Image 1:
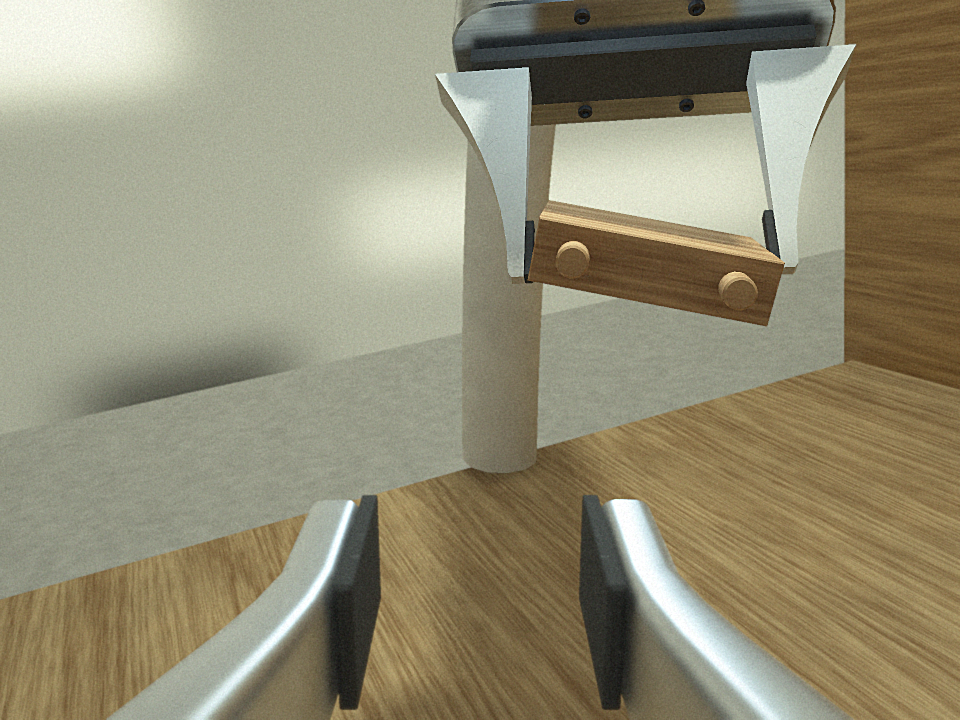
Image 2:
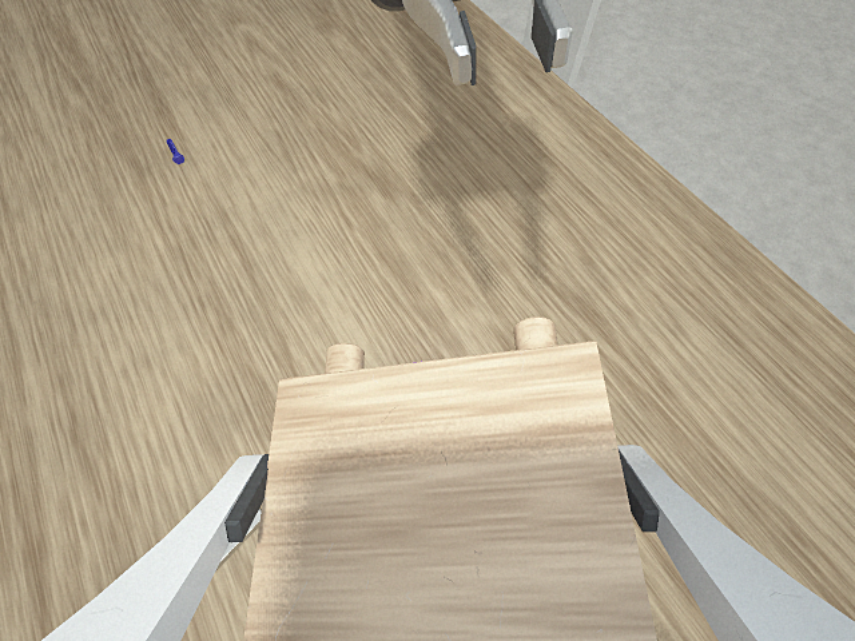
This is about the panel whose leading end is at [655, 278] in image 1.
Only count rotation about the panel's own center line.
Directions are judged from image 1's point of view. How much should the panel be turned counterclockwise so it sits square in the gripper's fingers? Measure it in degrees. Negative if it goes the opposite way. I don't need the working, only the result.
+13
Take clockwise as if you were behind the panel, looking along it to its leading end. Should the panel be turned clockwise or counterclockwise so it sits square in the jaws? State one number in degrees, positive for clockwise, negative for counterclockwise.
+13
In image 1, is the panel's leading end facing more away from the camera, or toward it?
Toward
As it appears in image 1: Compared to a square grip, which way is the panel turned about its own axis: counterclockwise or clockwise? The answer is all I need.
Clockwise
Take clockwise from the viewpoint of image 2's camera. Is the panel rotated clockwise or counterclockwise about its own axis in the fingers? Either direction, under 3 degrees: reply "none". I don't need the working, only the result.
Counterclockwise
